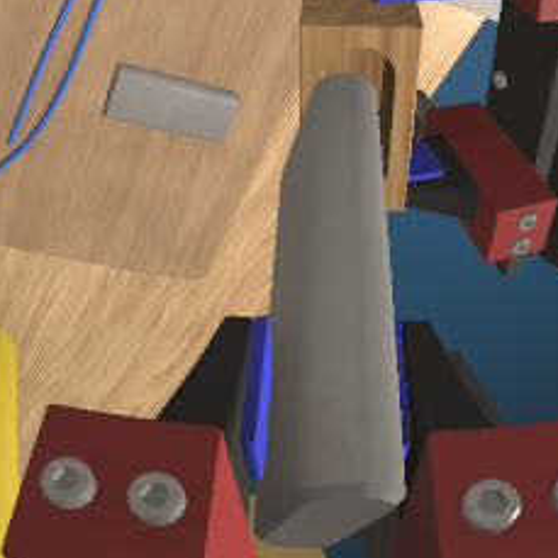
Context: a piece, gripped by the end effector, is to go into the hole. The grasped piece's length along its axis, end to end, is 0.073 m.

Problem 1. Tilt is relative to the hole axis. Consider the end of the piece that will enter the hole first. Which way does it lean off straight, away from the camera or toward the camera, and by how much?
Toward the camera, 6°
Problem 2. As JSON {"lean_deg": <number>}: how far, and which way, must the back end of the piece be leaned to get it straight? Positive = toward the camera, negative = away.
{"lean_deg": 6}
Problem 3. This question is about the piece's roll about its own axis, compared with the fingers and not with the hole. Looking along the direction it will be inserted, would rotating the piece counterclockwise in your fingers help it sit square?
Yes
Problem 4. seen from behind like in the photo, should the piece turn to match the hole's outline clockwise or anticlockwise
anticlockwise
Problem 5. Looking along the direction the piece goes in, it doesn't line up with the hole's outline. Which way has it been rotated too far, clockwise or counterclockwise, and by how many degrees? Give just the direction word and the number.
clockwise 16
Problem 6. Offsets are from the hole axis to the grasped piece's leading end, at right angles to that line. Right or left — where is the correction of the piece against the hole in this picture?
Right
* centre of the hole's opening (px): [356, 127]
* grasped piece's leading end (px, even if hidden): [326, 137]
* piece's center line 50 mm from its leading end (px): [322, 370]
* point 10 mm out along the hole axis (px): [357, 158]
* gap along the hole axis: 0.18 cm
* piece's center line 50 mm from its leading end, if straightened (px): [319, 350]
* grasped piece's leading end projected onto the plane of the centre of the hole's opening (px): [326, 132]
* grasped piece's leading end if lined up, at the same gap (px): [356, 132]
